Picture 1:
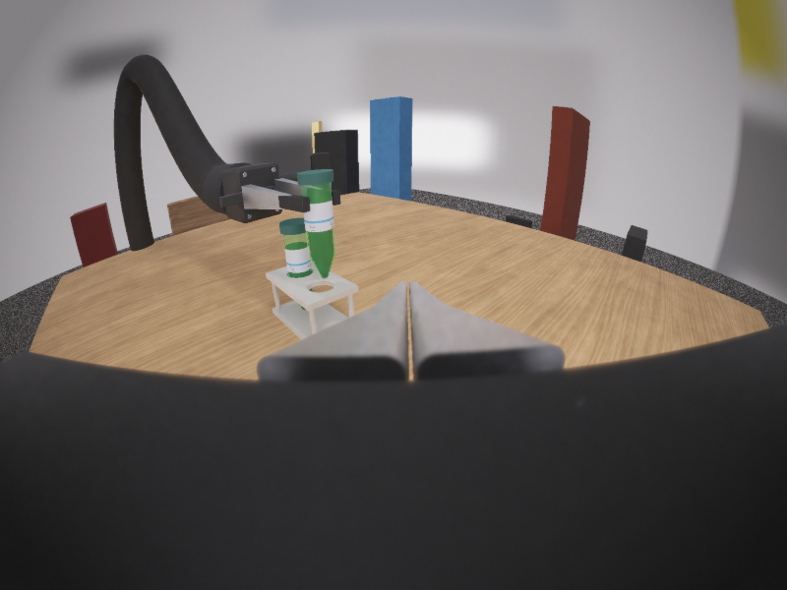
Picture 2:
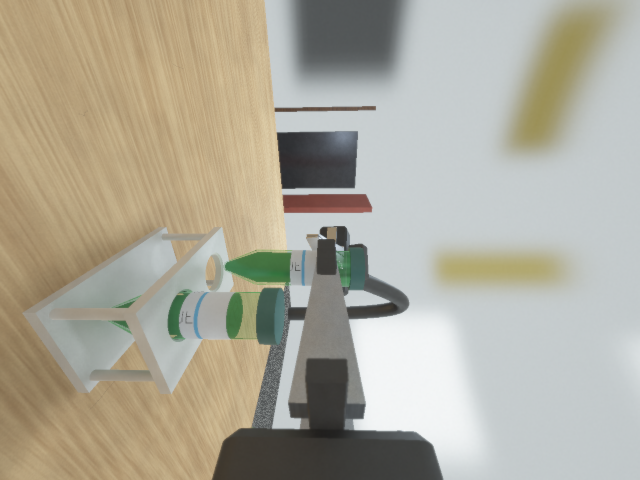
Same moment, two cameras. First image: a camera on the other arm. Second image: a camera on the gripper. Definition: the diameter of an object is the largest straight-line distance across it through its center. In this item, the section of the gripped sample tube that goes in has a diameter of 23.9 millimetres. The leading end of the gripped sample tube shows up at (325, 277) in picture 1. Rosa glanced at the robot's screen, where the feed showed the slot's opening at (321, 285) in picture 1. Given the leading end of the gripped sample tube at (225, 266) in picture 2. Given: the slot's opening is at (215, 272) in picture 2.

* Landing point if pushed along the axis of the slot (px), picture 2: (215, 266)
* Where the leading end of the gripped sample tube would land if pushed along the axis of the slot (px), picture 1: (325, 284)

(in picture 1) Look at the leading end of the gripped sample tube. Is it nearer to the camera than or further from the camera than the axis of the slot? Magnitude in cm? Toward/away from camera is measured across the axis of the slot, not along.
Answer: Further, 0.03 cm
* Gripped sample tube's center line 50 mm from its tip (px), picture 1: (319, 222)
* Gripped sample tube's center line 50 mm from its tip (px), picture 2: (298, 267)

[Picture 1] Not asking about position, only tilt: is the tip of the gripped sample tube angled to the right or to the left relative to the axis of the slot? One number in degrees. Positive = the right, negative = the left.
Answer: +1
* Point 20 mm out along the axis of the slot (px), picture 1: (319, 264)
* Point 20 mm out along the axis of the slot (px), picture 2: (244, 272)
